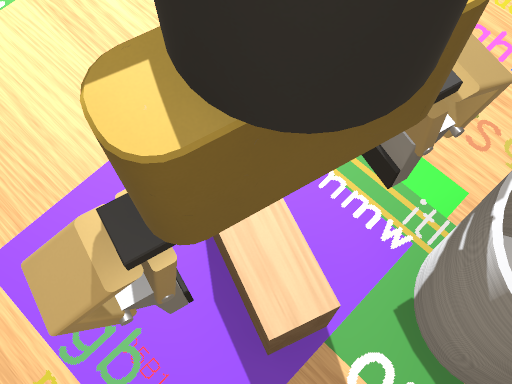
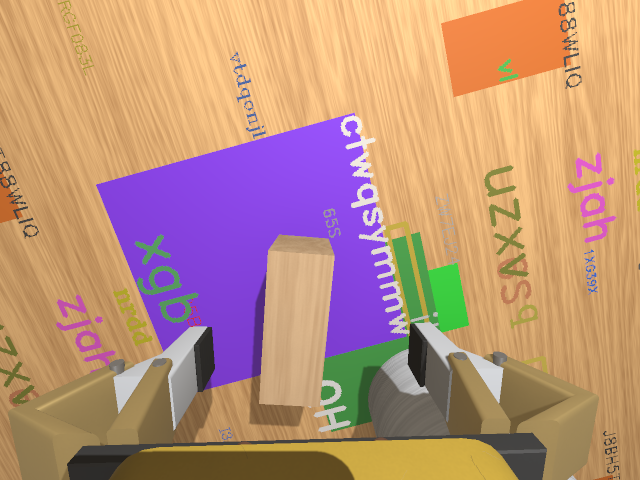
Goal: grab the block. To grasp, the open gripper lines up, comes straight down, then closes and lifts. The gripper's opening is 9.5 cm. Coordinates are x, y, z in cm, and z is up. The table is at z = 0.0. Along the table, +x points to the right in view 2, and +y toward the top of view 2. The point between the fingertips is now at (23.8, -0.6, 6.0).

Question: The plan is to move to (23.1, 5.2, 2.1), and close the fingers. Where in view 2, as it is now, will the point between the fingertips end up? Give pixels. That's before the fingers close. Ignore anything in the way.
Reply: (298, 219)

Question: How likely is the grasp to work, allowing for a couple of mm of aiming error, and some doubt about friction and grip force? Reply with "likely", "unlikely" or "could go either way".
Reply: unlikely
